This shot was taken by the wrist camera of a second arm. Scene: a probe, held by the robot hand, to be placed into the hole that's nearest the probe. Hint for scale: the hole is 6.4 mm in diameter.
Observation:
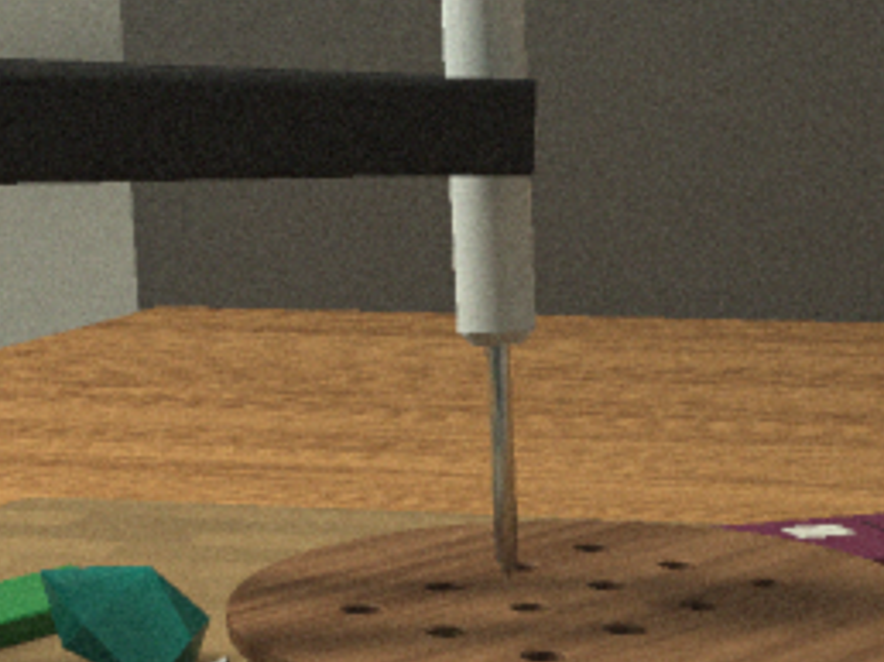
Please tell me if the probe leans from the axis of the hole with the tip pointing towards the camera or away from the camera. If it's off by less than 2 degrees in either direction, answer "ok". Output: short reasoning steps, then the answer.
If it were straight, the probe would be seen about 75° from end-on
It's seen about 80° from end-on
Its upper end leans 80 - 75 = 5° away from the camera, so its tip points towards the camera
Answer: Towards
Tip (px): [508, 588]
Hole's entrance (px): [531, 606]
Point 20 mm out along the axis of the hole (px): [533, 480]
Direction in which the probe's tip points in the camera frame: [0.05, 0.97, 0.25]
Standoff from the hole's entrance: 3.0 mm
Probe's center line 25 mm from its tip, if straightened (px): [509, 429]
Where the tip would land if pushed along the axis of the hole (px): [508, 607]
